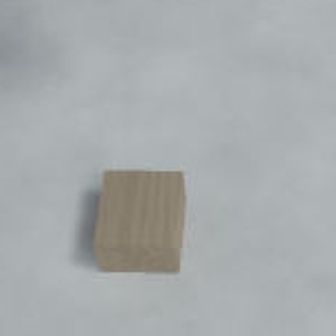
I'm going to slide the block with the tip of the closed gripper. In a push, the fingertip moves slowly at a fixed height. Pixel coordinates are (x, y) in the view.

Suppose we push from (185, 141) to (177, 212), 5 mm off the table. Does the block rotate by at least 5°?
Yes.
